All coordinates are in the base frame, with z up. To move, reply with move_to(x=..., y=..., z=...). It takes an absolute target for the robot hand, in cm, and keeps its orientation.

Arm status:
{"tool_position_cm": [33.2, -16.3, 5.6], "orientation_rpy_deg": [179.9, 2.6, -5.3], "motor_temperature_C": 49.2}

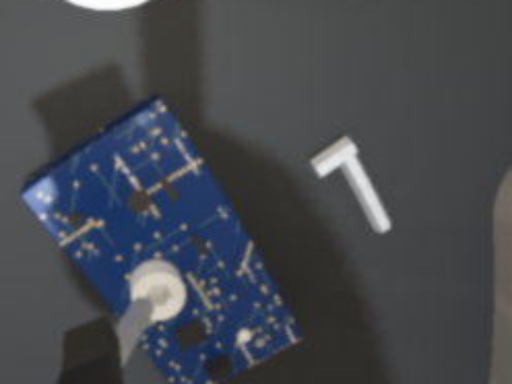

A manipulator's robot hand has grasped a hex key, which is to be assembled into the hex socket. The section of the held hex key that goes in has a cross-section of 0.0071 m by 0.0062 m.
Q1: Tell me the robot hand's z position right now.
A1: 5.6 cm
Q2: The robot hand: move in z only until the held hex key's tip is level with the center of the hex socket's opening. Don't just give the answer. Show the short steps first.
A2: Now at [33.2, -16.3, 5.6]
Move by [0.0, 0.0, -0.9]
x: 33.2 + 0.0 = 33.2
y: -16.3 + 0.0 = -16.3
z: 5.6 - 0.9 = 4.7
Answer: move_to(x=33.2, y=-16.3, z=4.7)
